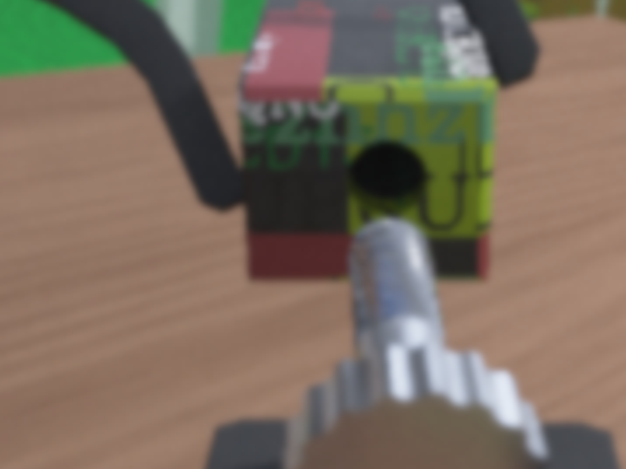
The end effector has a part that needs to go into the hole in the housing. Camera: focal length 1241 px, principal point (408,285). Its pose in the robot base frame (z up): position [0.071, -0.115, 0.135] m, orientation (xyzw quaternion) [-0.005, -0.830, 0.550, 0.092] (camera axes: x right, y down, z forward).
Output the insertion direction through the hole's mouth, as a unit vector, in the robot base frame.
[-0.08, -0.99, 0.07]

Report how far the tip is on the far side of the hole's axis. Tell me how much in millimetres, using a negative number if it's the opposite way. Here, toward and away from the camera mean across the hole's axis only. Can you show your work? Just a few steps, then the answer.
Tip at (389,254), hole at (387,178)
Gap along the axis ≈ 11.7 mm
Pushed straight in, it lands at (388,207)
Its miss has a component of 28.5 px farther from the camera
Scale that way ≈ 8.73 px/mm
Offset = 28.5 / 8.73 = 3.3 mm
Answer: 3.3

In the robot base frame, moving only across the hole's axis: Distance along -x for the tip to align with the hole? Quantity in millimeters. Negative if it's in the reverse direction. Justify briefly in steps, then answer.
Move right ≈ -0.1 mm, along [-0.98, 0.09, 0.15]
Move farther from the camera ≈ -3.3 mm, along [-0.16, -0.06, -0.99]
x: -0.1 × -0.98 + -3.3 × -0.16 = 0.6 mm
Answer: -0.6

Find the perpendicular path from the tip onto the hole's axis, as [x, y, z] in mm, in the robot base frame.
[0.7, 0.2, 3.2]

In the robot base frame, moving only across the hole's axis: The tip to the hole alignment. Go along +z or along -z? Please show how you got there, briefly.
Move right ≈ -0.1 mm, along [-0.98, 0.09, 0.15]
Move farther from the camera ≈ -3.3 mm, along [-0.16, -0.06, -0.99]
z: -0.1 × 0.15 + -3.3 × -0.99 = 3.3 mm
Answer: +z

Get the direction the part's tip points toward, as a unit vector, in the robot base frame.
[-0.04, -1.00, 0.07]
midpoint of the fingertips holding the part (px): (413,435)
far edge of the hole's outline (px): (387,216)
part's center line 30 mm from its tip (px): (408,423)
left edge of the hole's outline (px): (346,179)
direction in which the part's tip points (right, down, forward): [-0.06, -0.45, 0.89]
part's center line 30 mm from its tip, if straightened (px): (392,423)
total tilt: 2°
